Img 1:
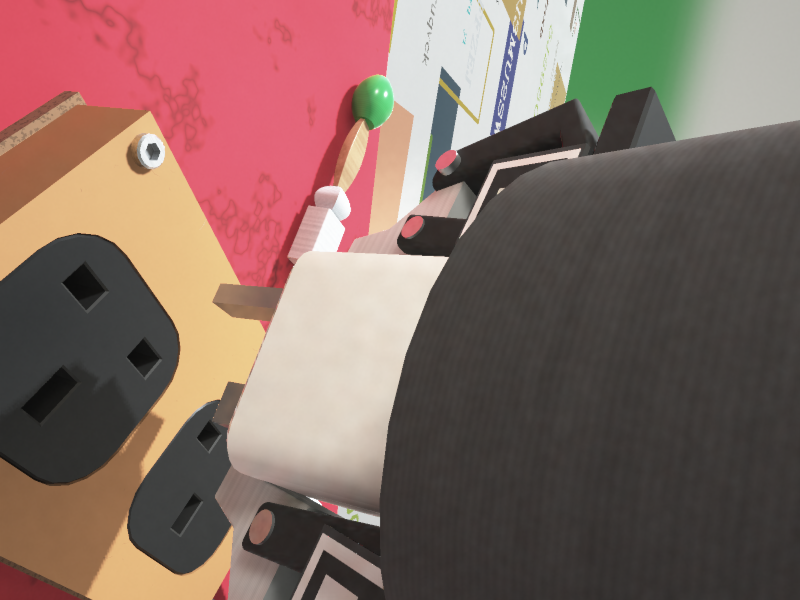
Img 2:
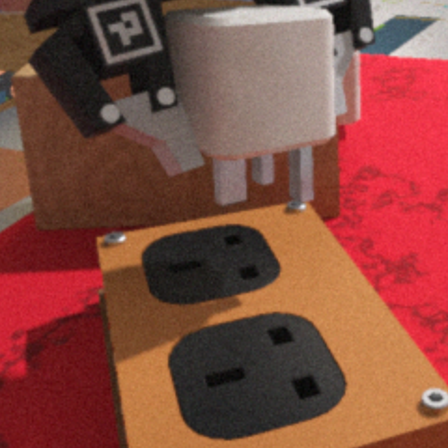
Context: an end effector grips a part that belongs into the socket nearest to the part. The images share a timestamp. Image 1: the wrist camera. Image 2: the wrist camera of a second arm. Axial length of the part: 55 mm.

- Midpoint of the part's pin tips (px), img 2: [254, 197]
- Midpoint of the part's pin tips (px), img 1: [239, 367]
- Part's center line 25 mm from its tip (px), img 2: [250, 113]
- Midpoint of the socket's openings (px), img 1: [82, 362]
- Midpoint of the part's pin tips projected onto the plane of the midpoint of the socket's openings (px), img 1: [152, 342]
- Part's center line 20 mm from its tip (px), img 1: [323, 381]
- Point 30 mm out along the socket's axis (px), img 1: [206, 404]
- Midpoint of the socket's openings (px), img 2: [209, 260]
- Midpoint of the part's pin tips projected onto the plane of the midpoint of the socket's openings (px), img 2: [258, 267]
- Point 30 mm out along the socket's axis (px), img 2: [201, 171]
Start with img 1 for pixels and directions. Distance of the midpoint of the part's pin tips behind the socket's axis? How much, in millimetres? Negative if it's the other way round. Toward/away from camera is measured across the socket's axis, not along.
14
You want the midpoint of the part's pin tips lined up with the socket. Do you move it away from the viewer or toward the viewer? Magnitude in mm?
14 mm toward
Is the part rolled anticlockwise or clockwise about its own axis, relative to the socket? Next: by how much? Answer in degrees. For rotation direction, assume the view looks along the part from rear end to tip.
16° anticlockwise
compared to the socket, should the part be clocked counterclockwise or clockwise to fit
clockwise
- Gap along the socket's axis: 23 mm
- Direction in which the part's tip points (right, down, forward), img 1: [-0.90, -0.08, 0.42]
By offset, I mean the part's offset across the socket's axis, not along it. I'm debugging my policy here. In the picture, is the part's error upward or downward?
Upward
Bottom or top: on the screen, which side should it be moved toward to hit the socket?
bottom
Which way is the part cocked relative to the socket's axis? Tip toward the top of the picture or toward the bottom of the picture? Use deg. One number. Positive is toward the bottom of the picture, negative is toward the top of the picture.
5
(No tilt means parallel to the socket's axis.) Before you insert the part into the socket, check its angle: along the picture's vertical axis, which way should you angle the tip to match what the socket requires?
Up
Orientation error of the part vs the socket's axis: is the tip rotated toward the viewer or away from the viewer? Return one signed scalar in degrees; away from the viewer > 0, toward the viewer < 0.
5
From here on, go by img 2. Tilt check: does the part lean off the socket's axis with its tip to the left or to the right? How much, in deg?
1° left
